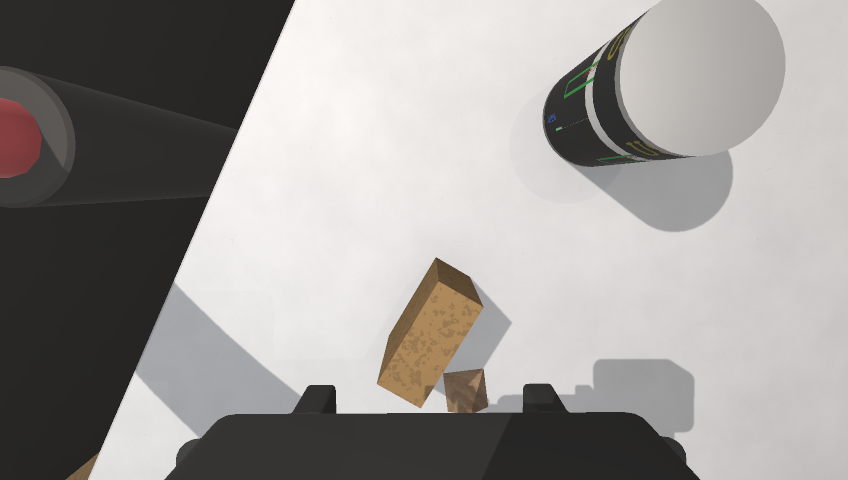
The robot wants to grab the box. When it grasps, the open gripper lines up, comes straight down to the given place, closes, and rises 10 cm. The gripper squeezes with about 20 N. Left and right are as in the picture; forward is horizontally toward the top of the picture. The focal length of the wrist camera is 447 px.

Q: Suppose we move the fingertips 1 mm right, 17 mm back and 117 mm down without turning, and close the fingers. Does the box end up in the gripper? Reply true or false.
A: true
